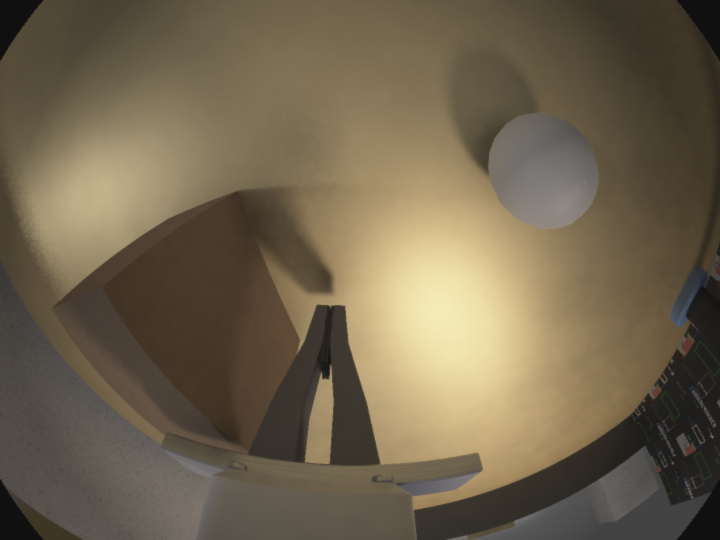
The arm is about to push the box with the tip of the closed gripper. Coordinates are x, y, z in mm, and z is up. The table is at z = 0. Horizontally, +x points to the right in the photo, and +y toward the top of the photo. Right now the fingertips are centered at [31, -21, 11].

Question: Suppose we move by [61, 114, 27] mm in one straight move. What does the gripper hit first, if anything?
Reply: Nothing
